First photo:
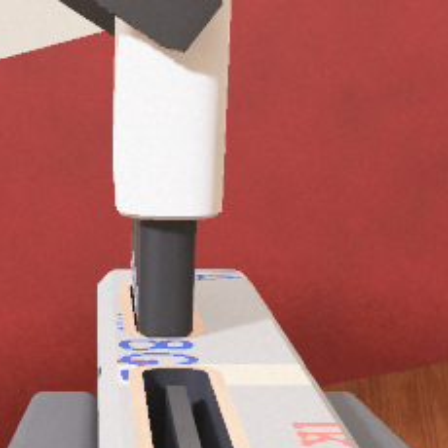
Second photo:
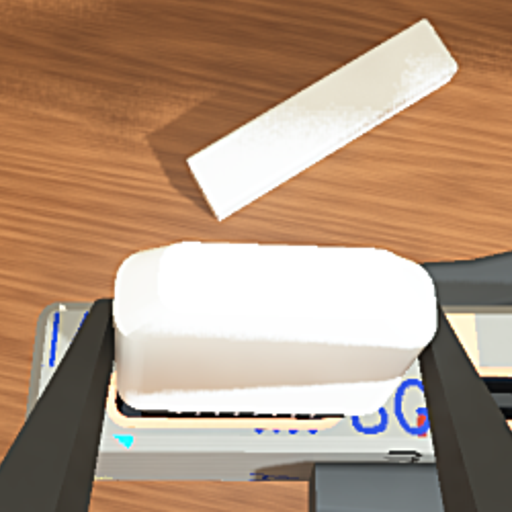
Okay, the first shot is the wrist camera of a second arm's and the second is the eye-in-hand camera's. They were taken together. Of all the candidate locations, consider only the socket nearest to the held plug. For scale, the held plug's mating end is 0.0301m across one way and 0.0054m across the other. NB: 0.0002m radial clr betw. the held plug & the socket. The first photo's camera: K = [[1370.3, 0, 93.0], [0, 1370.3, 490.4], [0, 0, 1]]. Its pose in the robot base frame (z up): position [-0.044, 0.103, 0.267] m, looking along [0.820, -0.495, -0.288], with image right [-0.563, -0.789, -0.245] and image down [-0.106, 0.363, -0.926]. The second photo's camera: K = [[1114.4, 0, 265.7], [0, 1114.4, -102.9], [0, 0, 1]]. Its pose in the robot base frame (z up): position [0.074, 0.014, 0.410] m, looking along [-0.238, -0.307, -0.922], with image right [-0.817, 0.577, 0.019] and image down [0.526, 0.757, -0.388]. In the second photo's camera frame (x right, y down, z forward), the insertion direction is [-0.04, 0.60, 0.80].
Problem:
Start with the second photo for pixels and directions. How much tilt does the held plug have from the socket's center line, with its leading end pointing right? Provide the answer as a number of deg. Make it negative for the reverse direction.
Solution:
-4
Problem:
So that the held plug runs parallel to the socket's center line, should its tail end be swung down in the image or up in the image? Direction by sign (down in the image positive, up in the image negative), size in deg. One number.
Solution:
1
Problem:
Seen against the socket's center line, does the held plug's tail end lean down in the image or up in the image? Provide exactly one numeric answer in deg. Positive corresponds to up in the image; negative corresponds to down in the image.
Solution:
1
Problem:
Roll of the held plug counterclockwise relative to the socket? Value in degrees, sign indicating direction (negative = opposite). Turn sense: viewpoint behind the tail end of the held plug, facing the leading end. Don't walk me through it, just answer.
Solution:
0
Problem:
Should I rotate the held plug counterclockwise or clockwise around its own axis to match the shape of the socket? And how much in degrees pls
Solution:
0°
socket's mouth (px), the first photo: (158, 307)
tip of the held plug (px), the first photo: (159, 301)
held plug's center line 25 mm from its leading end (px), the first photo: (166, 58)
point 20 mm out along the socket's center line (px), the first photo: (161, 118)
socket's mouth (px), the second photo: (226, 396)
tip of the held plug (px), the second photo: (245, 394)
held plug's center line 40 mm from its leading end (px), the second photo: (276, 301)
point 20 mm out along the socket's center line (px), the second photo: (227, 356)
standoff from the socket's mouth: 1 mm
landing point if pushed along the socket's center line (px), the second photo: (245, 396)
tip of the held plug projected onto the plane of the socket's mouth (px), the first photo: (159, 311)
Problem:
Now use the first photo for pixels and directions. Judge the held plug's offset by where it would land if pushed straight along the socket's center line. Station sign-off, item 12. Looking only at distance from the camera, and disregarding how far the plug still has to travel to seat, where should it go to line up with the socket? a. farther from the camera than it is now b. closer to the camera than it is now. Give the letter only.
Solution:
a
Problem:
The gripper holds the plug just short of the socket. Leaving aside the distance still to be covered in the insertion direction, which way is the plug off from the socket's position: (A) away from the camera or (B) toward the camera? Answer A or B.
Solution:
B
